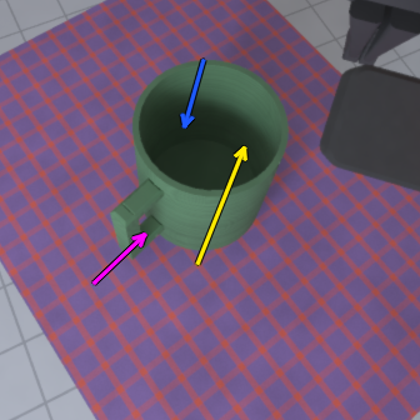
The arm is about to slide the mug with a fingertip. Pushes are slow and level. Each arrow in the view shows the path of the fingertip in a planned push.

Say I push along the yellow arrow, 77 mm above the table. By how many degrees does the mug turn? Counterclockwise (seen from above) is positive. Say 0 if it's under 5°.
40
